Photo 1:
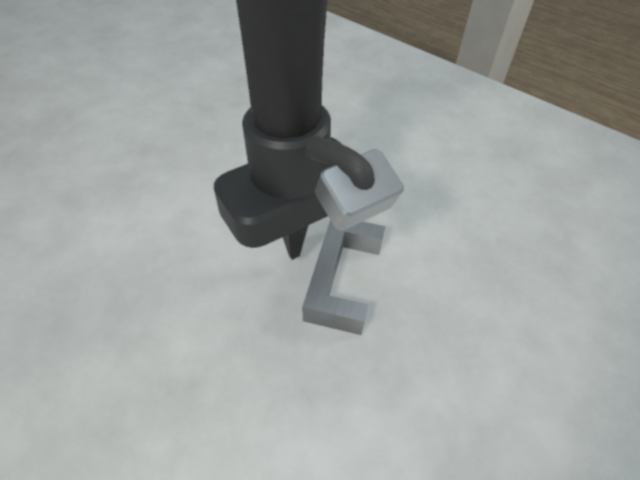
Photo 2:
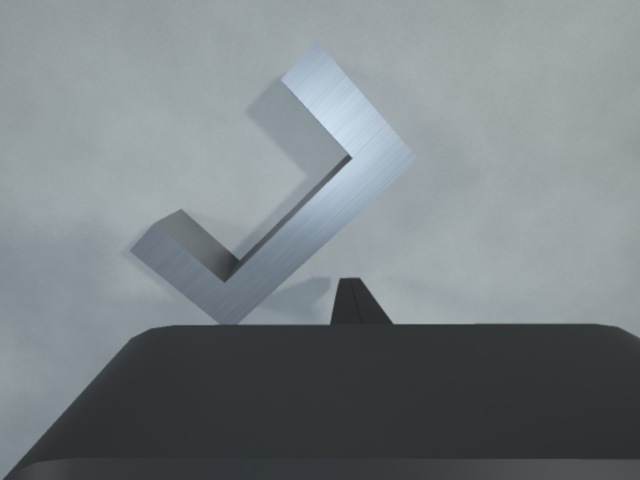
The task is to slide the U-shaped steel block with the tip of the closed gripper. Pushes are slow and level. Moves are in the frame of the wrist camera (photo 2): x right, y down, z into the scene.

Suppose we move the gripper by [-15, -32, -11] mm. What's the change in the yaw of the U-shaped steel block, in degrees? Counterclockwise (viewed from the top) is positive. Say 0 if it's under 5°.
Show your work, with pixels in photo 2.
The push goes from [349, 282] to [311, 201].
In photo 2, it goes mostly up.
The center of mass is at [283, 213].
The push's line passes right of the center of mass.
Pushing up, right of the center of mass, turns it counterclockwise.
Answer: 17
